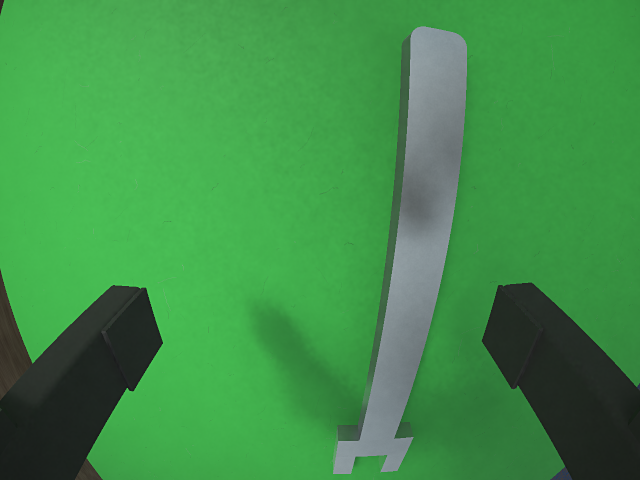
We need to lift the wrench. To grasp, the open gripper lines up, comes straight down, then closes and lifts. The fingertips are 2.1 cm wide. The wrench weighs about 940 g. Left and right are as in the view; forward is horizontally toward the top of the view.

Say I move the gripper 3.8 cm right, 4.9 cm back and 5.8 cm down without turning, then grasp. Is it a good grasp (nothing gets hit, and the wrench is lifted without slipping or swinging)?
Yes

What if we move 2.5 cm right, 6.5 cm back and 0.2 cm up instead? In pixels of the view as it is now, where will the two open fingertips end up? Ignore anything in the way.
(258, 447) and (492, 429)

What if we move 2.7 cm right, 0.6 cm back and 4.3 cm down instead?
(263, 274) and (492, 269)
